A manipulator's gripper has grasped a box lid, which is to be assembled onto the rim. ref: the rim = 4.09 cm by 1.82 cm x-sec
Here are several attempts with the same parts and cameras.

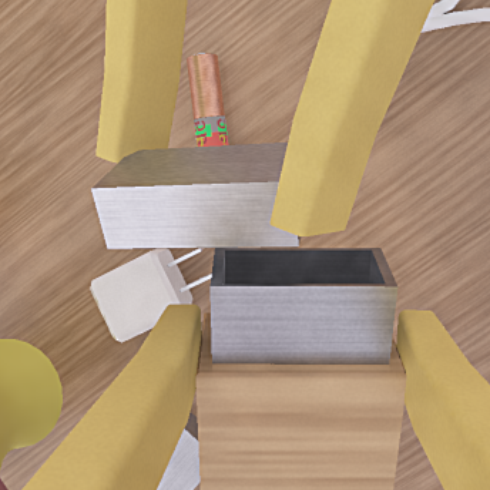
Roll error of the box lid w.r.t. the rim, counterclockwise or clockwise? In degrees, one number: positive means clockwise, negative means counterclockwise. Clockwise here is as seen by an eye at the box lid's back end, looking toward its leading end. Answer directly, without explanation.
12.1
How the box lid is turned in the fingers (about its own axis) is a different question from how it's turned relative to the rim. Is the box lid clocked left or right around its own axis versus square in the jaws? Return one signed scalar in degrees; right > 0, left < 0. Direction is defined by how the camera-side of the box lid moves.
28.6
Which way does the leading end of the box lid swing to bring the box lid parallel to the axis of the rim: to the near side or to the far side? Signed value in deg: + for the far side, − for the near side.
-2.7
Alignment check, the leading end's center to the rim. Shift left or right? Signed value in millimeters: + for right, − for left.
21
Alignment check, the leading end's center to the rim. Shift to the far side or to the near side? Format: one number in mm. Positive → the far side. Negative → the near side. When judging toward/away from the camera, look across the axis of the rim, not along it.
-11
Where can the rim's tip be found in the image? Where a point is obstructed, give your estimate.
[300, 265]
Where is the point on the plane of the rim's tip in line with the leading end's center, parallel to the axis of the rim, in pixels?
[213, 242]

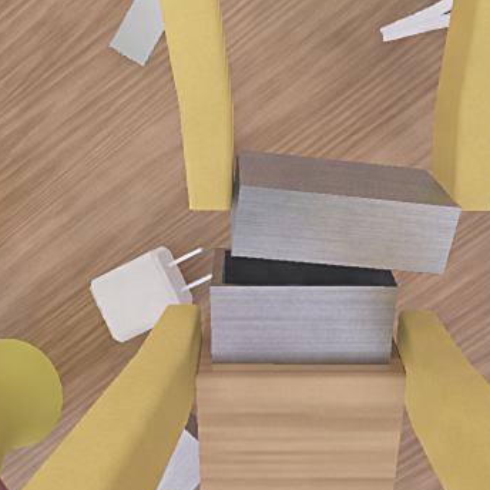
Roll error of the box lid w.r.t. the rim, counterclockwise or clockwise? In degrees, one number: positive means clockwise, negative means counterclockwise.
-2.4
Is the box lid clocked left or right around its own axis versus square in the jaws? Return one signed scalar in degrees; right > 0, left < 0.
2.4
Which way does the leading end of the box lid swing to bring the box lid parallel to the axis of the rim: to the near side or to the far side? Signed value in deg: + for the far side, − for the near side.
1.0
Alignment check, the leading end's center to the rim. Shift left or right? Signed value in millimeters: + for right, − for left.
-6
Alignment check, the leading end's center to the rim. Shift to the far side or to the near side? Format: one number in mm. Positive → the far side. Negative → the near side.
-3
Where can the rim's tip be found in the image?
[300, 265]
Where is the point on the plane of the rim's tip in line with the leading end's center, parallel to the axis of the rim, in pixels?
[328, 261]

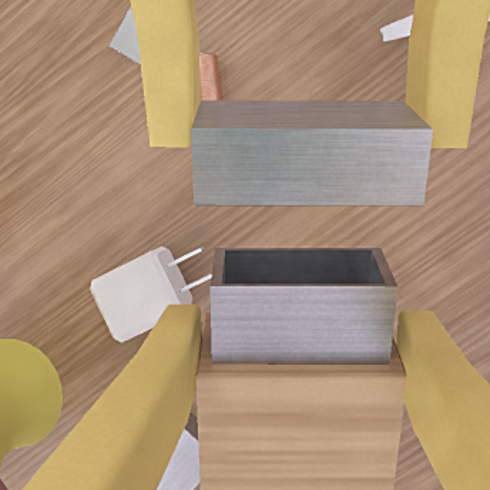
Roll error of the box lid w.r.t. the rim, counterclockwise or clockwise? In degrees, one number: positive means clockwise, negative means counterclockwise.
0.0
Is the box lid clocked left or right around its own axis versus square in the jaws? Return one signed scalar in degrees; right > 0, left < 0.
0.0
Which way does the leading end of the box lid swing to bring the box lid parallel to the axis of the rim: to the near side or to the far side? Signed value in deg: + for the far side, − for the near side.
0.0
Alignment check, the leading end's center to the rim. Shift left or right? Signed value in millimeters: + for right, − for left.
0
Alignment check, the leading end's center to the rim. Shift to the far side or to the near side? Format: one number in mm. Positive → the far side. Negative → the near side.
0
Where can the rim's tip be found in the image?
[300, 265]
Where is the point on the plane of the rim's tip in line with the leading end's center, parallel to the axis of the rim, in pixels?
[300, 265]

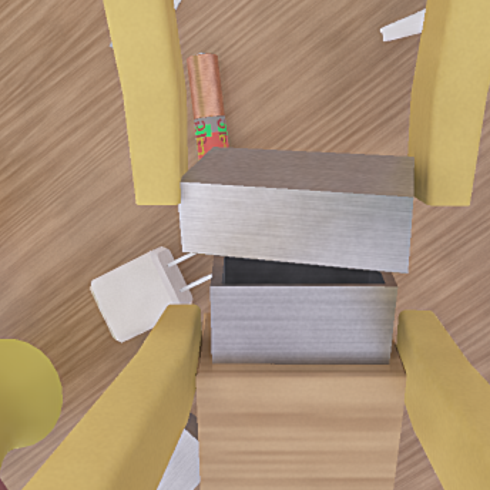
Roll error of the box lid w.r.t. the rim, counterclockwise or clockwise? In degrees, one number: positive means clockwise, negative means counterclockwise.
14.8
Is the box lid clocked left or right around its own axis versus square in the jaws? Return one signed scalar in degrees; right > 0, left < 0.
-14.8
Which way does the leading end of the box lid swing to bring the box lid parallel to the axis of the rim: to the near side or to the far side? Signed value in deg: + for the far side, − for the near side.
-0.2
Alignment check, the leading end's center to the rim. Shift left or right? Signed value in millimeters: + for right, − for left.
0
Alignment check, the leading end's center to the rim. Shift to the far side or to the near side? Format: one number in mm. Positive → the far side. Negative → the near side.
4
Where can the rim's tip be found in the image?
[300, 265]
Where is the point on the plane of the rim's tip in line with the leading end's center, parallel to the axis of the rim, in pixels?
[298, 274]

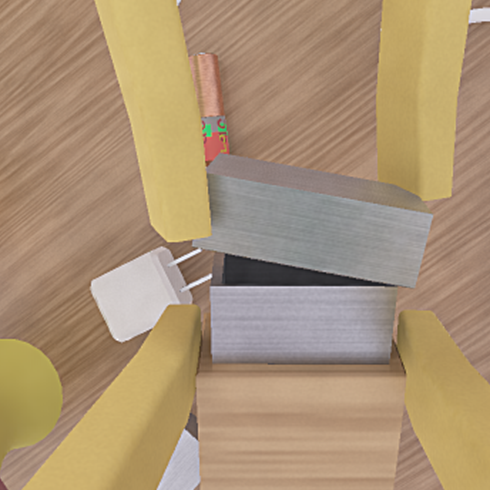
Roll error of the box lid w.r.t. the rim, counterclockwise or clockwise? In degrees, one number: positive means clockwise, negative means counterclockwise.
5.8
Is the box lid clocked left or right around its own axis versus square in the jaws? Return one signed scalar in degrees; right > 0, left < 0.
-26.5
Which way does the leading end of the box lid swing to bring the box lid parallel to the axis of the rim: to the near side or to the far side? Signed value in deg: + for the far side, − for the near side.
8.6
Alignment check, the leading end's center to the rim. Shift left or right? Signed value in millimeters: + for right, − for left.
0
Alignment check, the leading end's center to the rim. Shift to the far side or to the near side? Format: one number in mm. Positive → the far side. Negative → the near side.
3
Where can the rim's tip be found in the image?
[300, 265]
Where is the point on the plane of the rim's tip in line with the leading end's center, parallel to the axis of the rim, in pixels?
[301, 272]

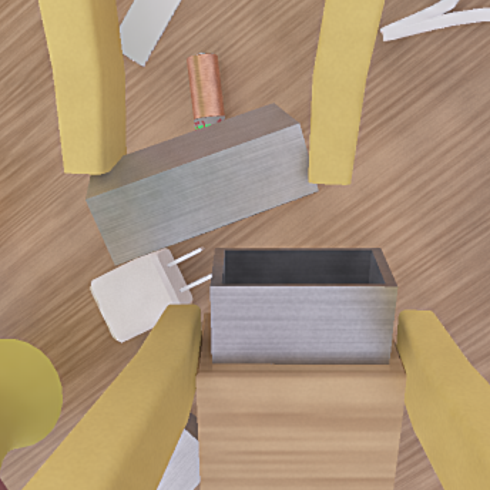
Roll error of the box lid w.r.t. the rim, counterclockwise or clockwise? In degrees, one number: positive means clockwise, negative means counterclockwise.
-11.5
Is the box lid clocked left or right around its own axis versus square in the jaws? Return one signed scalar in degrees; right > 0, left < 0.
18.2
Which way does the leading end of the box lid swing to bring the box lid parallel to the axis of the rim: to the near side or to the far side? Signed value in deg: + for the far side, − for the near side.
-0.8
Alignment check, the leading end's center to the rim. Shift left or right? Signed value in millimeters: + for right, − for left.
21
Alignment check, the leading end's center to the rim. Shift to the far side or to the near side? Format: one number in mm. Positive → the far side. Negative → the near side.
-5
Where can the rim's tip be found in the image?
[300, 265]
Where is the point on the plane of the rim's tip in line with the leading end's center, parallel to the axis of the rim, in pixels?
[212, 255]

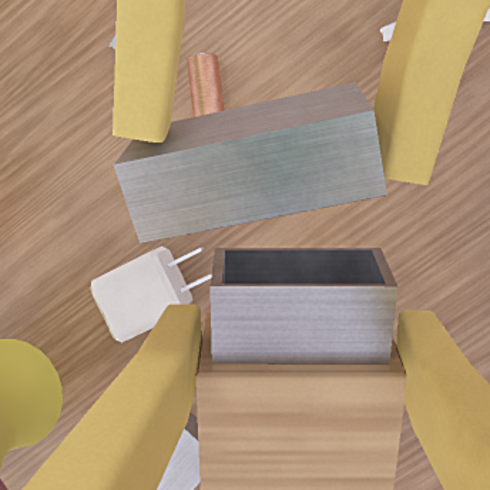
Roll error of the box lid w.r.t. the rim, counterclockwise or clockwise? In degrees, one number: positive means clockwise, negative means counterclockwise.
1.9
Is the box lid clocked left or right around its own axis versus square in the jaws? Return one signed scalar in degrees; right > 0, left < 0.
-3.7
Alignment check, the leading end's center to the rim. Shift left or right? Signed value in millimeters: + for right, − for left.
9
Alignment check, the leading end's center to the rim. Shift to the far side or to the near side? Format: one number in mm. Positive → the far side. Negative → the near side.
11
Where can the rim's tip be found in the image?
[300, 265]
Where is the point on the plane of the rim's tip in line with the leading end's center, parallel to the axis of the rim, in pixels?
[260, 290]

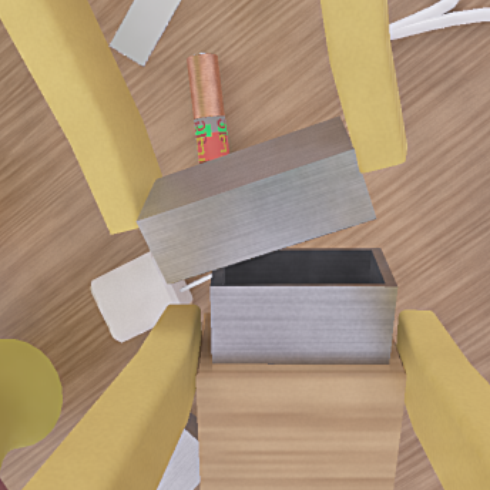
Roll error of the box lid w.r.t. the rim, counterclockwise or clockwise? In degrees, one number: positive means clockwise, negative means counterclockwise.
1.3
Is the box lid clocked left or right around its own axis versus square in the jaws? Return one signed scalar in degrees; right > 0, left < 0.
11.6
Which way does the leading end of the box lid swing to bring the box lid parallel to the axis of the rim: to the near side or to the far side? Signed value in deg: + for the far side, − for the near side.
-1.9
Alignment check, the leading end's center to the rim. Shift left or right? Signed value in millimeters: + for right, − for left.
8
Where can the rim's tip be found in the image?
[300, 265]
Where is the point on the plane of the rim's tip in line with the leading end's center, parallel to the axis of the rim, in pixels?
[268, 265]
